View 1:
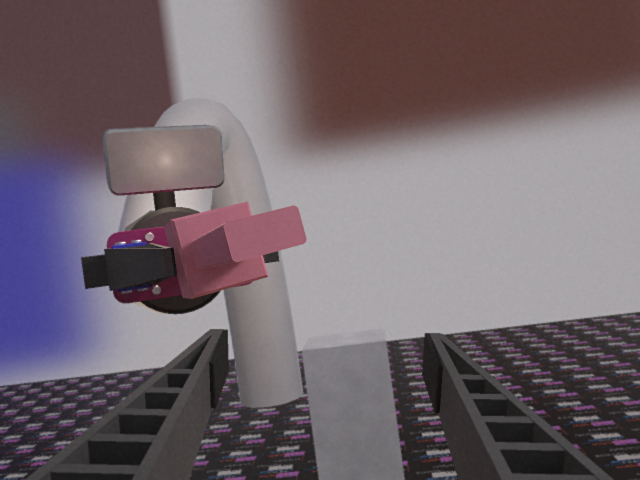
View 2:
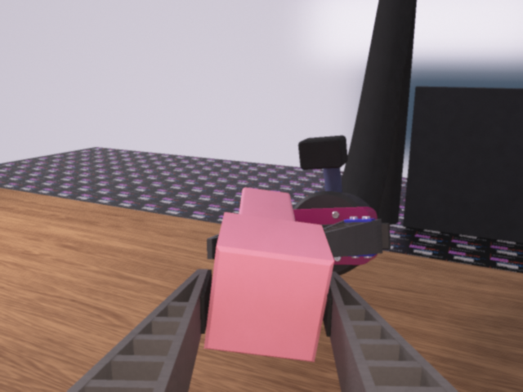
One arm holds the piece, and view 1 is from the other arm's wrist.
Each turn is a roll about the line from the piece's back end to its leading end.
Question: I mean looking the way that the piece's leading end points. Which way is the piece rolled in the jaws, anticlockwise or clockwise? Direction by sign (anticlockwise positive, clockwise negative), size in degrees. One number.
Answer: -7.2

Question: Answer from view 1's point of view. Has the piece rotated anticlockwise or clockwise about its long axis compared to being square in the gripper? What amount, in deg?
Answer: 7.2° anticlockwise

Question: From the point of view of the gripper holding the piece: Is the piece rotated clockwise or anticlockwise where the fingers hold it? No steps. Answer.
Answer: clockwise
